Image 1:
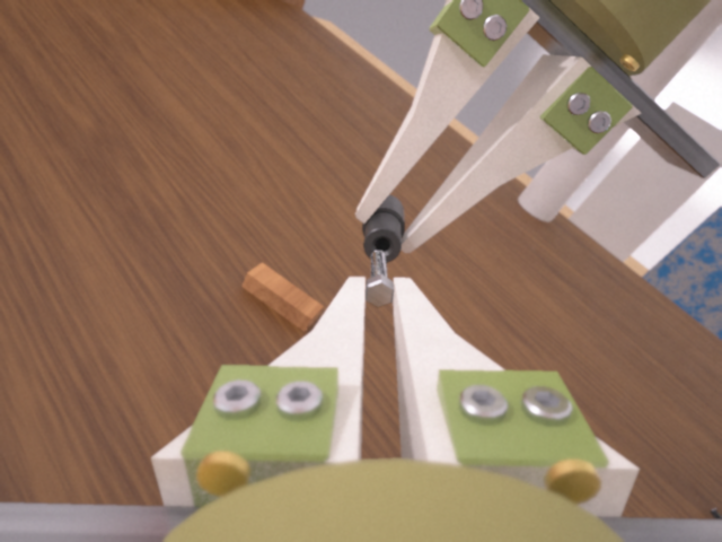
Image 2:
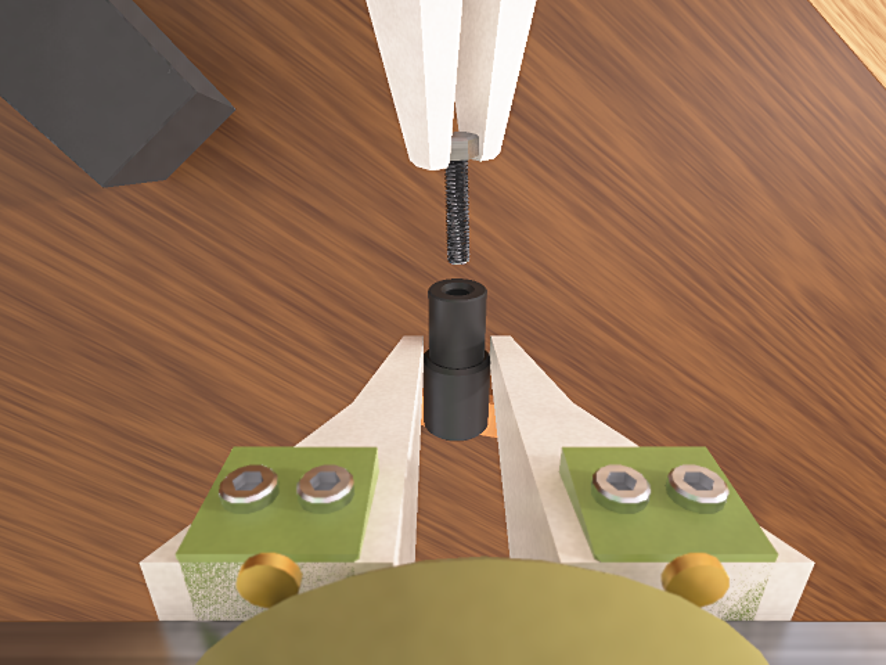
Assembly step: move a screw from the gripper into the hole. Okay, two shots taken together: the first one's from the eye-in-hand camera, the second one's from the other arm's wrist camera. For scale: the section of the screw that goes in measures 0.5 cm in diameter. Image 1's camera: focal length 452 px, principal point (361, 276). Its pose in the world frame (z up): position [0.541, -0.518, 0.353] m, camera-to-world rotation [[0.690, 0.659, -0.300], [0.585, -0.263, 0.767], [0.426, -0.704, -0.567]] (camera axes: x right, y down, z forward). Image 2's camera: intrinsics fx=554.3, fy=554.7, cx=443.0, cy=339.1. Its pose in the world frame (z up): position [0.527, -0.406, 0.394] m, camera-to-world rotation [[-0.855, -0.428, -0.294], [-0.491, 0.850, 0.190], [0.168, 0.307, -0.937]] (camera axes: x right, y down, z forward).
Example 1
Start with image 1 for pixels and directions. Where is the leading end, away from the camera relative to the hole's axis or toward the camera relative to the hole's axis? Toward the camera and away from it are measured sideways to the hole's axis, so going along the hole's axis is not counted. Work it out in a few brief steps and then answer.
Image 1: leading end at (378, 257), hole at (382, 246)
Image 2: leading end at (458, 260), hole at (457, 288)
Let g be the gap along the axis, d the offset away from image 1's camera, and s the offset to the right in image 1
s ≈ -1.1 mm
In image 1 it looks 3.5 mm out along the axis: 0.38 g + 0.92 d + 0.01 s = 3.5
In image 2 it looks 6.0 mm out along the axis: 0.92 g + 0.32 d - 0.22 s = 6.0
Solving: g = 5.8 mm, d = 1.4 mm
So: Away

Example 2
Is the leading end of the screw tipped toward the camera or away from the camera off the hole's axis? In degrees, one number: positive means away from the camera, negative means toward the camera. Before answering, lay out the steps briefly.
If it were straight, the screw would be seen about 24° from end-on
It's seen about 24° from end-on
Its tail end leans 24 - 24 = 0°
So: 0

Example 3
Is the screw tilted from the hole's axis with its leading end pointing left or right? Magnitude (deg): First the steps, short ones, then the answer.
Leading end at (378, 257)
20 mm back along its center line: (379, 285)
If it were straight, that would be at (376, 285)
The difference has a component of 3.0 px right
At about 3.49 px/mm, that's 3.0 / 3.49 = 0.9 mm
Its tail end leans asin(0.9 / 20) = 3° that way, so its leading end points left
So: Left, 3 deg
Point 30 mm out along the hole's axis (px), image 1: (380, 287)
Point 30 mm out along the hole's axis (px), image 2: (459, 144)
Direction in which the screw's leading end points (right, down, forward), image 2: [0.03, 0.87, 0.49]
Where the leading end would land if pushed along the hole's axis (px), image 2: (458, 285)
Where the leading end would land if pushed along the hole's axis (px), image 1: (378, 250)

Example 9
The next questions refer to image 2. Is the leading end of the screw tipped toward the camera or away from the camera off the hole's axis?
Away
